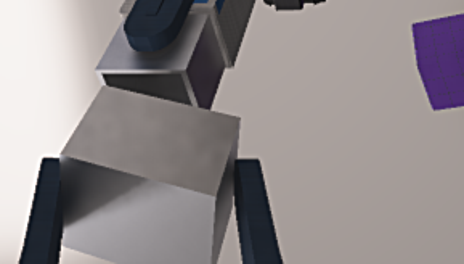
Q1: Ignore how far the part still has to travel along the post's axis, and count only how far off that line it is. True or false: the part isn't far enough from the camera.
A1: True
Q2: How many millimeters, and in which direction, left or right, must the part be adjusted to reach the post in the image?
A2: 8.2 mm, left
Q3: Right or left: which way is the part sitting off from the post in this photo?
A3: right
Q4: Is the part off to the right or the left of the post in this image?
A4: The right
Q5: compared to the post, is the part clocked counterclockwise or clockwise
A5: clockwise
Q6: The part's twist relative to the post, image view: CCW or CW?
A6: CW
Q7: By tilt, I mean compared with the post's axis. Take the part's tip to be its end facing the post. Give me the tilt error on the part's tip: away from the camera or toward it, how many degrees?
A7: Away from the camera, 8°
